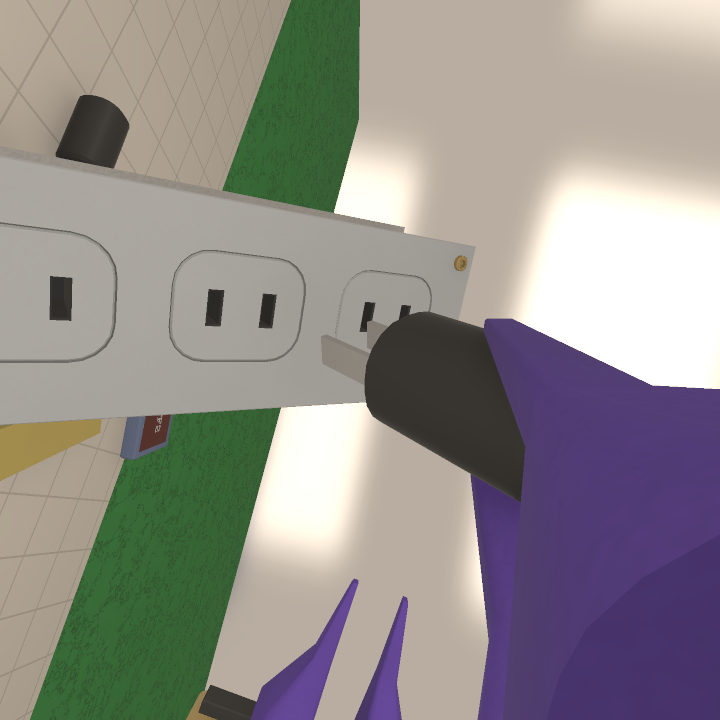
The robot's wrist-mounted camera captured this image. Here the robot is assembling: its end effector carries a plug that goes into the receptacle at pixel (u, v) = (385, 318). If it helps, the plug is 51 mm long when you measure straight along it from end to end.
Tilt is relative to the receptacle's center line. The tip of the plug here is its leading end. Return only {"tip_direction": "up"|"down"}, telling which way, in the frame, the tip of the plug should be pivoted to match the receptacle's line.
{"tip_direction": "up"}
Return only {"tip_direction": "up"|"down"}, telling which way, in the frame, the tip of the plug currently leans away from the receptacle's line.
{"tip_direction": "down"}
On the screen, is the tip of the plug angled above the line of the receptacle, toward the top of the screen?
No
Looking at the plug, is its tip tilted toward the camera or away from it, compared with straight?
toward
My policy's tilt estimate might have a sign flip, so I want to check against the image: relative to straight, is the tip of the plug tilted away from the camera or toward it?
The tip is tilted toward the camera.
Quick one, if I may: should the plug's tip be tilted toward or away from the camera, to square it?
Away
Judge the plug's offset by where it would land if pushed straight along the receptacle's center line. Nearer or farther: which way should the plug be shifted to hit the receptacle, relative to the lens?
Farther
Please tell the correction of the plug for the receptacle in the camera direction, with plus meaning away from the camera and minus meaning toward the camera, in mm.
+23.1 mm
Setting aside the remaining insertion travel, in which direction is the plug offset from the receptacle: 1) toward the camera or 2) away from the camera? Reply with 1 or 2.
1
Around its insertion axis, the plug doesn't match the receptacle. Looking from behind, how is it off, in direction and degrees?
Counter-clockwise by 14°
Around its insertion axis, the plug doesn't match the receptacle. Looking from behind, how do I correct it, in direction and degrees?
Clockwise by 14°
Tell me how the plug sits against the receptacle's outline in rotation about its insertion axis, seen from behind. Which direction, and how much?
Counterclockwise, 14 degrees
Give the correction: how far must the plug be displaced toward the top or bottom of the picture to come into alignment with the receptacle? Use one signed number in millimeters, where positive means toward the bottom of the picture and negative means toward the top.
-9.2 mm
